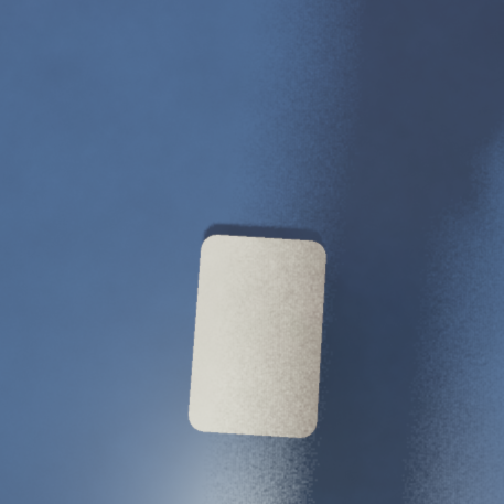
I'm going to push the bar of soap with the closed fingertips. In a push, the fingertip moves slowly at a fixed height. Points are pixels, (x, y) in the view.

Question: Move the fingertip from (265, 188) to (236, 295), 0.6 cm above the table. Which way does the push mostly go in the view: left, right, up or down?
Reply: down

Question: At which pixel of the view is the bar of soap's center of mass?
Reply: (258, 335)

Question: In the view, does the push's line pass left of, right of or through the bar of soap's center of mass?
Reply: Left of it

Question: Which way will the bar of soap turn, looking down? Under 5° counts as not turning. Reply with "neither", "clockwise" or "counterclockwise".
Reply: counterclockwise
